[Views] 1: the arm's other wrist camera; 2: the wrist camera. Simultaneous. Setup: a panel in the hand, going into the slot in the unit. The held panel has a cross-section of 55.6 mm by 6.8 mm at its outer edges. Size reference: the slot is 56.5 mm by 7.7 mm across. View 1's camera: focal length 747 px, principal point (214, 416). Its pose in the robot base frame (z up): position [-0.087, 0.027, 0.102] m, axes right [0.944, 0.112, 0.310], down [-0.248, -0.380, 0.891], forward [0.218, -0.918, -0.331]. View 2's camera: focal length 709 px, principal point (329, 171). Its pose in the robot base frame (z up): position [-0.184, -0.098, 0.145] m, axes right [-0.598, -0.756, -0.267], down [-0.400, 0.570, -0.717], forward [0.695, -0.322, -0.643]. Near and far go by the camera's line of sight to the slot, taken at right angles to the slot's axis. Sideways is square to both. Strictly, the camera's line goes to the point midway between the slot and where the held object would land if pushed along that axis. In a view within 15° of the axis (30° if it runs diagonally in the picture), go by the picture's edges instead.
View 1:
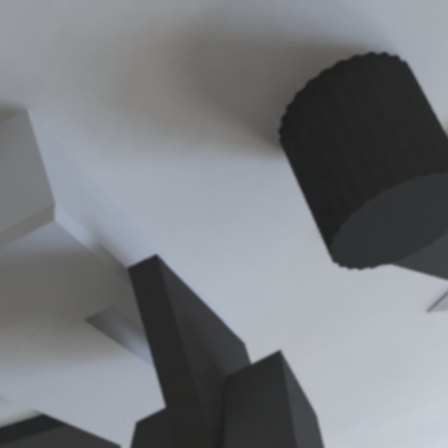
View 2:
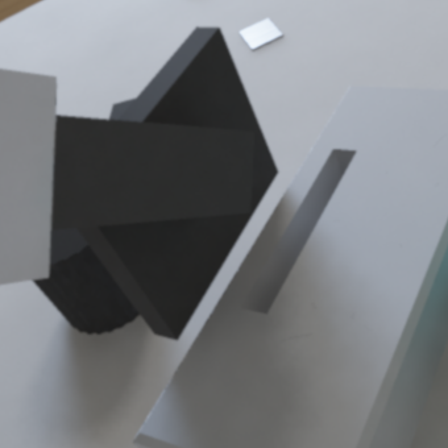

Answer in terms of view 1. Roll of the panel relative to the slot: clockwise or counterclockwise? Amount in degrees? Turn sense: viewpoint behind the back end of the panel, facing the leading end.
counterclockwise, 0.8°

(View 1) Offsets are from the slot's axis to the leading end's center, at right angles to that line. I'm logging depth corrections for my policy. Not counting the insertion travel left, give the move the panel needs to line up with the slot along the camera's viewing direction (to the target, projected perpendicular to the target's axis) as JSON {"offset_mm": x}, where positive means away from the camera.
{"offset_mm": 17.2}

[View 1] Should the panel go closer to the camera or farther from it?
Farther
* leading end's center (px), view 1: (193, 309)
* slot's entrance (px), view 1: (150, 350)
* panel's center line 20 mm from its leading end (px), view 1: (216, 385)
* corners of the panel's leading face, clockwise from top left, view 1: (126, 266), (156, 252), (244, 342), (221, 352)
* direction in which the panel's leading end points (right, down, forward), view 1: [-0.27, -0.90, 0.33]
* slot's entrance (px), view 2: (303, 222)
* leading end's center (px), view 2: (222, 247)
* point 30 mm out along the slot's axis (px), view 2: (265, 136)
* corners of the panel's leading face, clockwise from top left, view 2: (258, 169), (279, 172), (178, 341), (154, 335)
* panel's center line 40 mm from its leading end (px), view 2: (160, 132)
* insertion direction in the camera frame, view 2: [0.27, 0.72, 0.64]
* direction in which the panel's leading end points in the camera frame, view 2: [0.24, 0.70, 0.67]
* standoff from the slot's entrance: 1.8 mm
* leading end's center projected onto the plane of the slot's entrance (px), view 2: (224, 251)
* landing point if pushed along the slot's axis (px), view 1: (191, 303)

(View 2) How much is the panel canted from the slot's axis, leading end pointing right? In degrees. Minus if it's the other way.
-1.0

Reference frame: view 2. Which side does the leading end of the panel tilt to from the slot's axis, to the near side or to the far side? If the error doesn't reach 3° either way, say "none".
none

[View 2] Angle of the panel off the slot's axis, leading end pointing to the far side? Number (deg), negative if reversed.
+2.3
